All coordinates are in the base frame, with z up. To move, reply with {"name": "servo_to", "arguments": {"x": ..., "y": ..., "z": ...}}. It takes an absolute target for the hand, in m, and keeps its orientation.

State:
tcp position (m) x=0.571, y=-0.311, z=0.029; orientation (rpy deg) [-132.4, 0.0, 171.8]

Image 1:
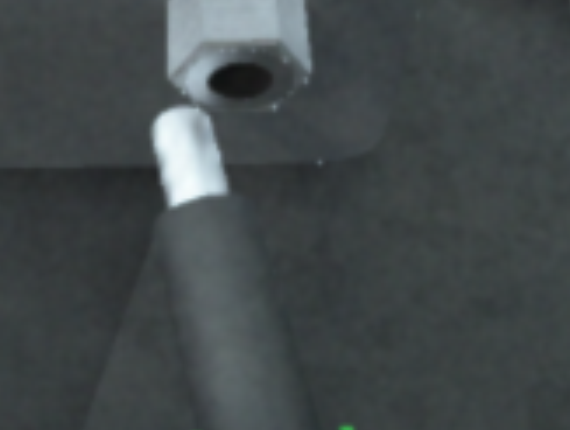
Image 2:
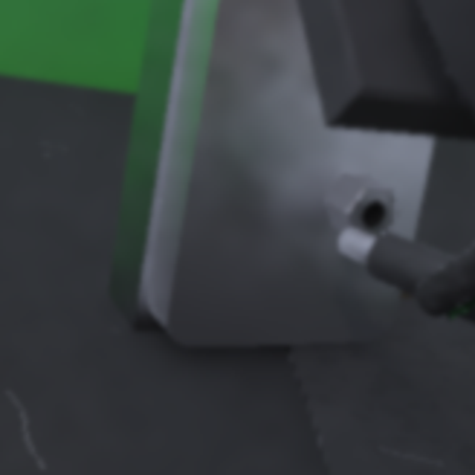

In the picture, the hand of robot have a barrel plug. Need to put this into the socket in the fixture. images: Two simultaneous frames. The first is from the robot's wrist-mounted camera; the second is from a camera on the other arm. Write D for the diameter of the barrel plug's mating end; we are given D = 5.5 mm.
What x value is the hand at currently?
0.571 m
